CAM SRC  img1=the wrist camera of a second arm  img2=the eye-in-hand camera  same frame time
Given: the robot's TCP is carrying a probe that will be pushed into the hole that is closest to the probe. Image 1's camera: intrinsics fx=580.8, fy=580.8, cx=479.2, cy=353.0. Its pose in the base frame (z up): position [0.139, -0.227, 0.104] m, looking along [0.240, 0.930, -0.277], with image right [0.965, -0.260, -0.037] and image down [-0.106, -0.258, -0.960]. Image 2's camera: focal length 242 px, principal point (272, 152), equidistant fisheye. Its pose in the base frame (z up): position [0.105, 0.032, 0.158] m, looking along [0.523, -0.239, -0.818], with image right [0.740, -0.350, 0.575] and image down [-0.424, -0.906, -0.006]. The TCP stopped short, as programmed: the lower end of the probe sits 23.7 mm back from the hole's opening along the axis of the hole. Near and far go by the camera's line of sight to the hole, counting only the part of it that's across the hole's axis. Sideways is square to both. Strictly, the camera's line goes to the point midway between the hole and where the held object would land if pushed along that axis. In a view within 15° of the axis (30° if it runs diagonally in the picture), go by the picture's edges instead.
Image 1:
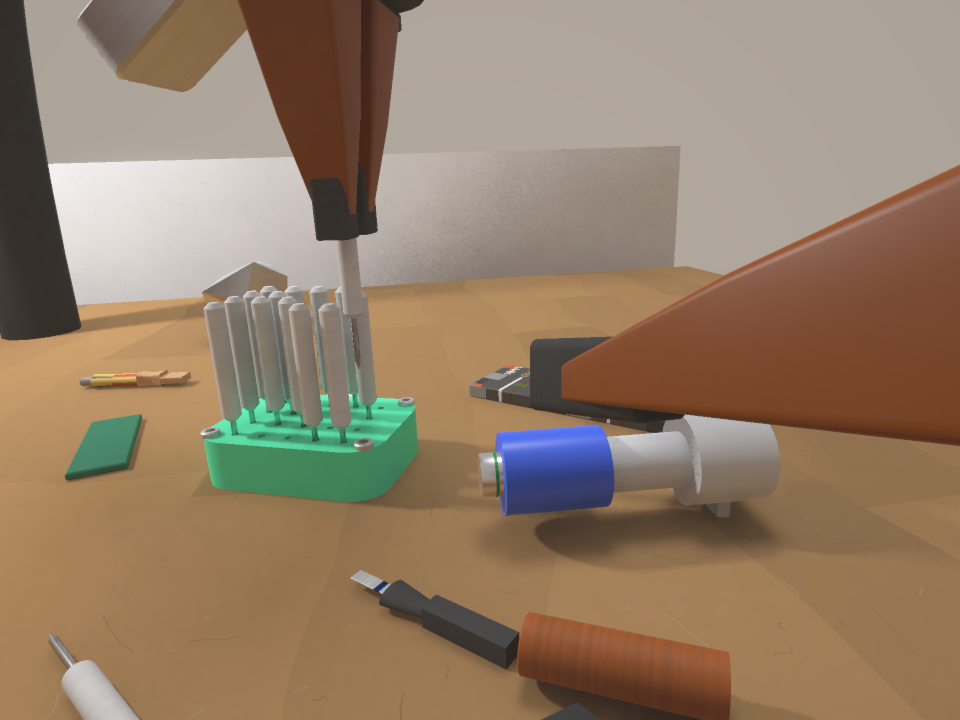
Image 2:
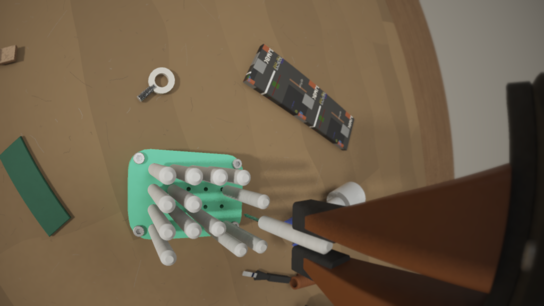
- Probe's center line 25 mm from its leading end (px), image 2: (269, 224)

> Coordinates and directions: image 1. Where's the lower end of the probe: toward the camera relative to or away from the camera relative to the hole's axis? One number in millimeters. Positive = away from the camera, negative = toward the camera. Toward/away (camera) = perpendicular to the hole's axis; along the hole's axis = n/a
-1.5

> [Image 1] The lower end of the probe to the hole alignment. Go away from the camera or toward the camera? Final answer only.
Away

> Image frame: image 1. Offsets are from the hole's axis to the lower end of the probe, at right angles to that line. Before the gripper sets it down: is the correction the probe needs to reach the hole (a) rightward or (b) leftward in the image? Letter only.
b

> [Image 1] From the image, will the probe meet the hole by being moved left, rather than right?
Yes
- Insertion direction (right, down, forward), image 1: [0.04, 0.96, 0.28]
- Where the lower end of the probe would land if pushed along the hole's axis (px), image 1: (364, 430)
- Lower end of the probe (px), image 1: (358, 368)
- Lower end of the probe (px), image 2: (243, 214)
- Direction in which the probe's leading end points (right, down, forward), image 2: [-0.57, 0.02, 0.82]
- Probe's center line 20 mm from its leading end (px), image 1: (353, 313)
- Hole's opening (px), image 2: (221, 206)
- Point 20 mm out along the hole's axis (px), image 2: (235, 212)

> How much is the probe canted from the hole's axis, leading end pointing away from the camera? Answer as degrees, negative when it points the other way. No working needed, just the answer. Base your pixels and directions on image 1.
-1

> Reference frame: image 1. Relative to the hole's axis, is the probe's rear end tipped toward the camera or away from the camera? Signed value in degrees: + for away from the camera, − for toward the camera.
+1
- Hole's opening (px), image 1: (357, 429)
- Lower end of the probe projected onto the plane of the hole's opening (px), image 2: (226, 206)
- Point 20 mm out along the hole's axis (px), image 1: (352, 378)

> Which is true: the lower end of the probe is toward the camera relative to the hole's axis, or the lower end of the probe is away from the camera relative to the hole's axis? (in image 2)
Away

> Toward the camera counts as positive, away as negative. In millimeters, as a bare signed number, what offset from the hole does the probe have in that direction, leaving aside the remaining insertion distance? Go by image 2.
-2.9
